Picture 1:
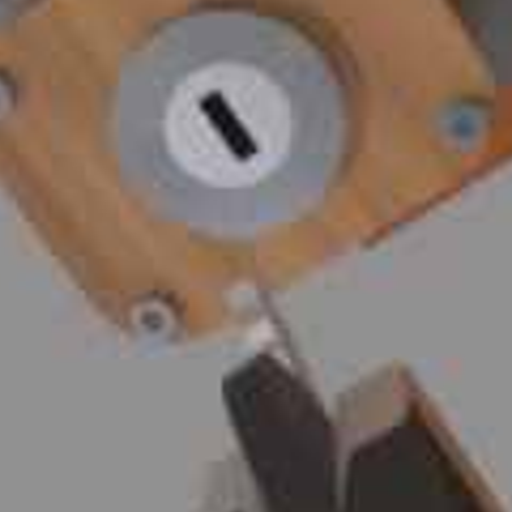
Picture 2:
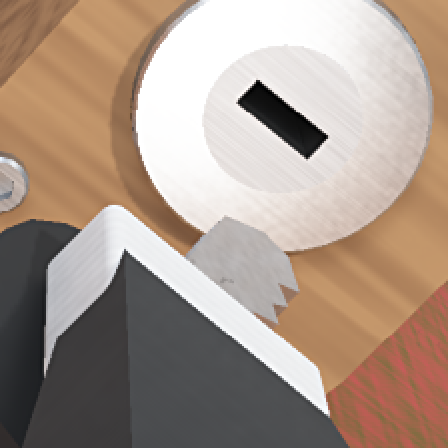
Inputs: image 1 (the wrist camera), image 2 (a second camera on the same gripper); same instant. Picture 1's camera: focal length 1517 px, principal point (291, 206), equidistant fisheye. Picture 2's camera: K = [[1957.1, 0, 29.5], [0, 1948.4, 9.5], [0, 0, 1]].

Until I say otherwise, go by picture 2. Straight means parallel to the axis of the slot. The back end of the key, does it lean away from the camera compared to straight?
No
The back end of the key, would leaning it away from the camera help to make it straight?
Yes
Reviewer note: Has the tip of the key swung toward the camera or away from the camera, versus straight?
The tip has swung 11° away from the camera.
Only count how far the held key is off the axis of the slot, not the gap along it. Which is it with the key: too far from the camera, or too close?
Too close to the camera, 5 mm.
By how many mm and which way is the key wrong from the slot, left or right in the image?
4 mm left
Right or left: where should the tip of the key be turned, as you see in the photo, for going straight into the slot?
left
